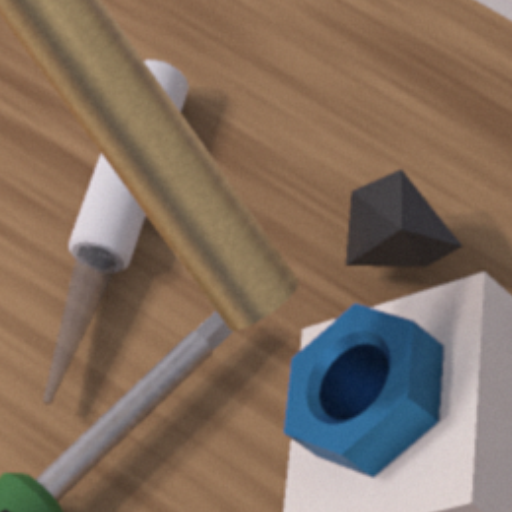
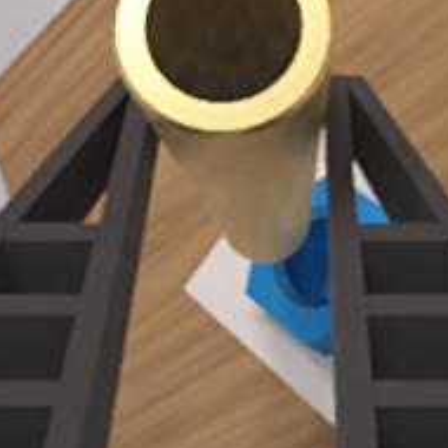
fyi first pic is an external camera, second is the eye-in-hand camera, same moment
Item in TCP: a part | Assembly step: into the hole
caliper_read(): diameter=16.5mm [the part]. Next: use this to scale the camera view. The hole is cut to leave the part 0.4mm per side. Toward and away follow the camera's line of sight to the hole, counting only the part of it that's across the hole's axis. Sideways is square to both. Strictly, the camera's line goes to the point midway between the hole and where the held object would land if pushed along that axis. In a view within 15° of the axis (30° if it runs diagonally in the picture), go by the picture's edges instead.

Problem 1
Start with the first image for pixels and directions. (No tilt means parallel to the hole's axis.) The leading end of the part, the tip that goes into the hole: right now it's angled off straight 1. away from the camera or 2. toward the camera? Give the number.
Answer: 2

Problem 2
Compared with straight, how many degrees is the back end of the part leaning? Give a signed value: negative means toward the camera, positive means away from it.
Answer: +24°

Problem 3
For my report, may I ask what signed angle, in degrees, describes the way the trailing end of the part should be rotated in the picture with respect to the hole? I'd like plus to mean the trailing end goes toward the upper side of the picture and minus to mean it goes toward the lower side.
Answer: -16°

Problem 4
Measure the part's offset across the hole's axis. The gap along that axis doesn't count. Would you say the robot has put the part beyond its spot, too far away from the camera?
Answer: Yes

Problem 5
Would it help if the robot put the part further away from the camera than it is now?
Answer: No

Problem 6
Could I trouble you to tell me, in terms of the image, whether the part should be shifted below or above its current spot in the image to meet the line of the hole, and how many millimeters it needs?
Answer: Below, 1.5 mm

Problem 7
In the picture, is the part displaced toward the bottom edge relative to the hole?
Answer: No

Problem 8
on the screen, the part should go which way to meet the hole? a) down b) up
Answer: a
